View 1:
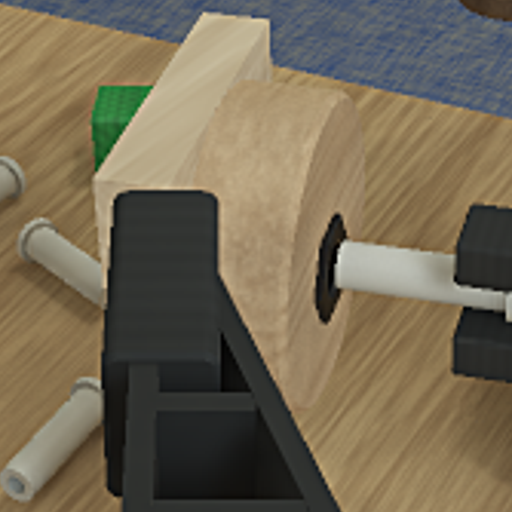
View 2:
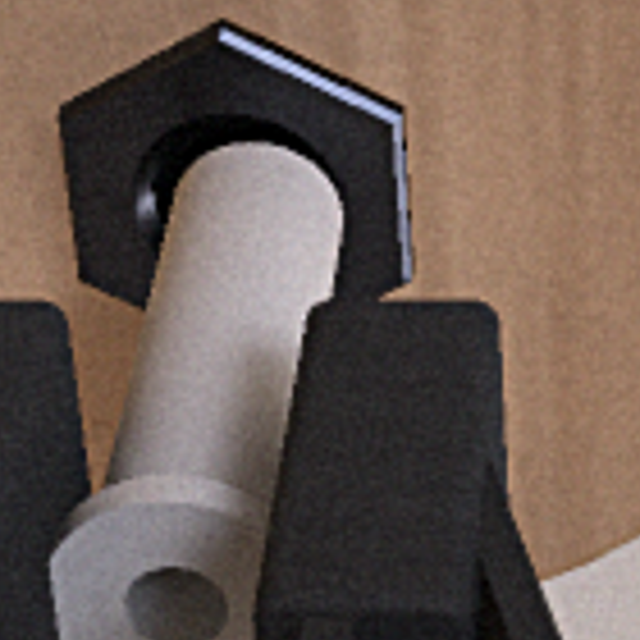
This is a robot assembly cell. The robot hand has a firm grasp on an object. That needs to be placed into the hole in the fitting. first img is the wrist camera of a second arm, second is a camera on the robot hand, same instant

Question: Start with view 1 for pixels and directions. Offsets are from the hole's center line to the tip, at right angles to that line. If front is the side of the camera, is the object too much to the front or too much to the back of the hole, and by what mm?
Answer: Too much to the front, 0.7 mm.
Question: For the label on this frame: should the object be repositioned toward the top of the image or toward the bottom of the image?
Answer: Bottom
